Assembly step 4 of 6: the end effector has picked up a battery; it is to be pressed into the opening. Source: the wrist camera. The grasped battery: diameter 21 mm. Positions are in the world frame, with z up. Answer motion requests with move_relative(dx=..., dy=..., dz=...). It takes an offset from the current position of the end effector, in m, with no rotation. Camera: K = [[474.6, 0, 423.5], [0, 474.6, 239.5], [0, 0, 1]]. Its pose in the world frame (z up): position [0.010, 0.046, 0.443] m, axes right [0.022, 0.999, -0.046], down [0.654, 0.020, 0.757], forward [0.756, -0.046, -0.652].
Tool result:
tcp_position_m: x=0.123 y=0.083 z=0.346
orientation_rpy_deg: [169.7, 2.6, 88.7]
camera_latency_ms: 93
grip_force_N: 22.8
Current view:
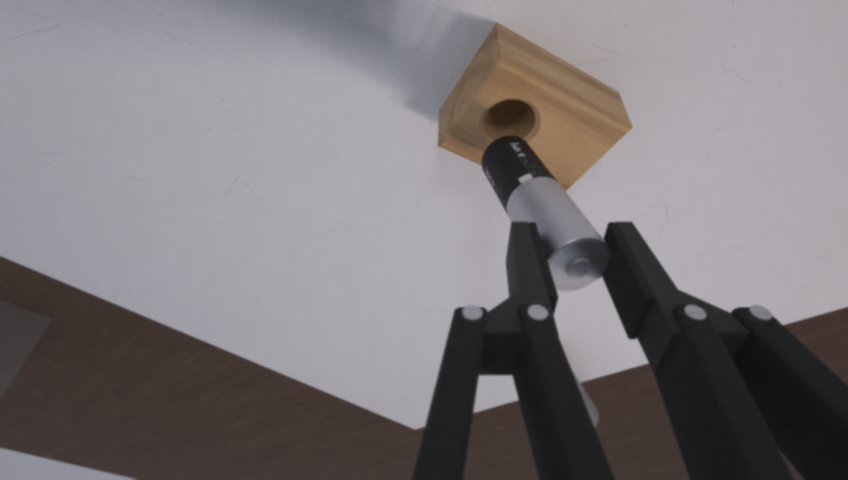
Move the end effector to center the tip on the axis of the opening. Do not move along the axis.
move_relative(dx=-0.005, dy=0.002, dz=0.000)
